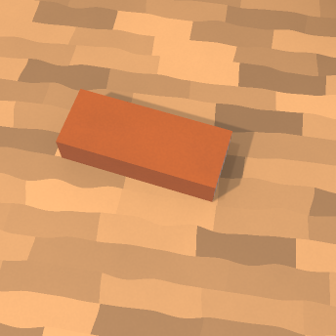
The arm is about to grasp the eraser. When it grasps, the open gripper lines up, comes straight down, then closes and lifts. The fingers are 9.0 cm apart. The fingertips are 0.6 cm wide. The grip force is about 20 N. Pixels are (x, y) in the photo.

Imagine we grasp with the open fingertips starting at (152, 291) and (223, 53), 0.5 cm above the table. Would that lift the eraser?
Yes
